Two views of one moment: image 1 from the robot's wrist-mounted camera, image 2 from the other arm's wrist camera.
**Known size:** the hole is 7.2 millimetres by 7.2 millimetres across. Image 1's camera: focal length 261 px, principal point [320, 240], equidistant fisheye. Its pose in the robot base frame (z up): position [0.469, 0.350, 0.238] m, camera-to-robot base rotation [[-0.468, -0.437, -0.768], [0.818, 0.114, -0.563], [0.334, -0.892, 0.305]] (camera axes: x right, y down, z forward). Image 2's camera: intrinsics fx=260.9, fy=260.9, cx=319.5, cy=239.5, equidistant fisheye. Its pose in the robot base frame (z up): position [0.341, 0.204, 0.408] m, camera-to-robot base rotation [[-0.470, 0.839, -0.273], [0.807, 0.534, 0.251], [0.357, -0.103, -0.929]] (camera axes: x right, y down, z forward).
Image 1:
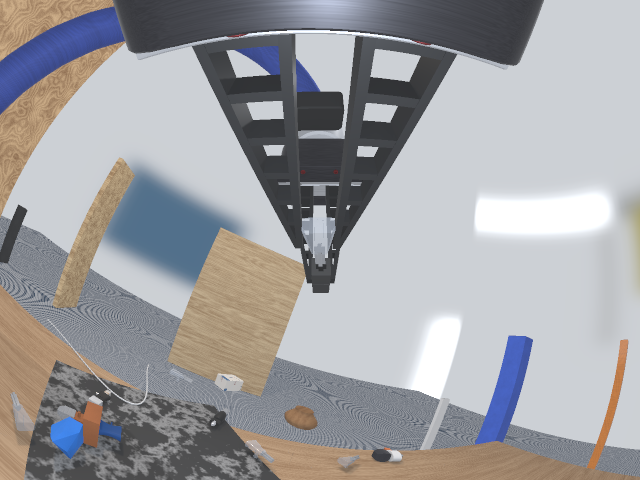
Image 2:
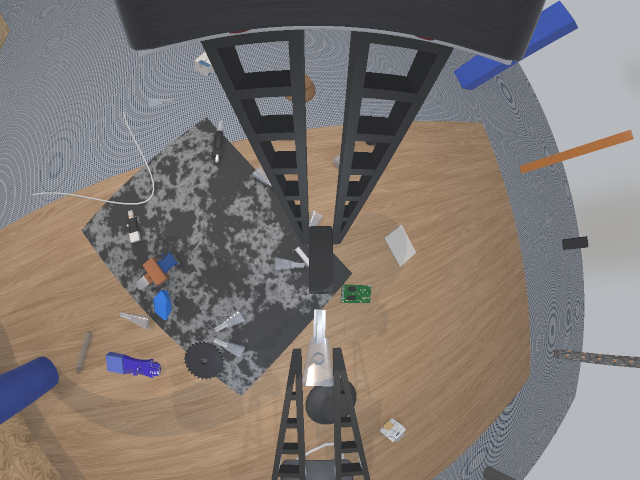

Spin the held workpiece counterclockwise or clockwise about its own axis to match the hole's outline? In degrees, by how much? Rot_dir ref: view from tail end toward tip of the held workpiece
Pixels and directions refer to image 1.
Hard to tell from this view: somewhere between 22° clockwise and 6° counterclockwise. A closer look or another angle would help.
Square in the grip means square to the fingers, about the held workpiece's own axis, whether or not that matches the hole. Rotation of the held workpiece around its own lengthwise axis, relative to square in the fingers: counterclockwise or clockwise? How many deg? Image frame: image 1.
Can't tell exactly from this view: somewhere between 9° clockwise and 19° counterclockwise. A closer look or another angle would help.
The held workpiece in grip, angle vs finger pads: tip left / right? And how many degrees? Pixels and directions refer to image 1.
3° right
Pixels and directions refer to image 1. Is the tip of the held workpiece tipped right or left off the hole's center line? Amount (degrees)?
2° right
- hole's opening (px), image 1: [321, 266]
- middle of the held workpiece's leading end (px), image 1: [320, 262]
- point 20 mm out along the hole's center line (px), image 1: [321, 252]
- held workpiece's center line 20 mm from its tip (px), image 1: [319, 246]
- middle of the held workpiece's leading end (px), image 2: [319, 309]
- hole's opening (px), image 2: [320, 292]
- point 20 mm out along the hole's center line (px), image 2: [321, 329]
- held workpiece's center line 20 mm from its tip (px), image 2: [318, 346]
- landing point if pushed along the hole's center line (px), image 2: [319, 292]
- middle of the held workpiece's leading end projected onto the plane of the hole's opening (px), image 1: [320, 268]
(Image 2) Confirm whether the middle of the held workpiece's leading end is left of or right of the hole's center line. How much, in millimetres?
0.6 mm left
